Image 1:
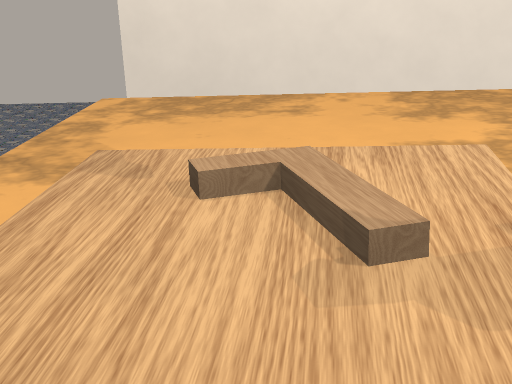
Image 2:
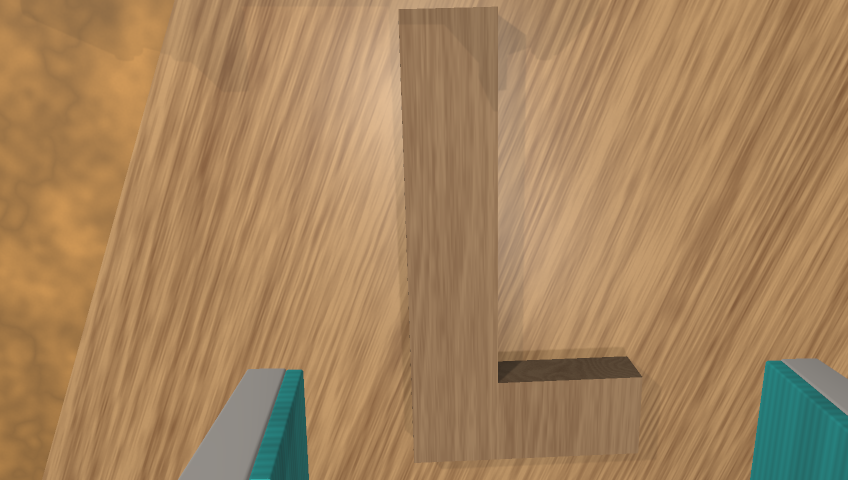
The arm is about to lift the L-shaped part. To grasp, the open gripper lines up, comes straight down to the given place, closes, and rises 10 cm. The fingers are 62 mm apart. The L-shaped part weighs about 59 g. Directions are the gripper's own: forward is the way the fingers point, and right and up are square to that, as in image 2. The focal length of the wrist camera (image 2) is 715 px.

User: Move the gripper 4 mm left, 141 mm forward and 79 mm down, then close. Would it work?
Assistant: No.

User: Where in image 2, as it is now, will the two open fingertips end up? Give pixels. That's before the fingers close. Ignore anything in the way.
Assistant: [354, 425] and [527, 421]
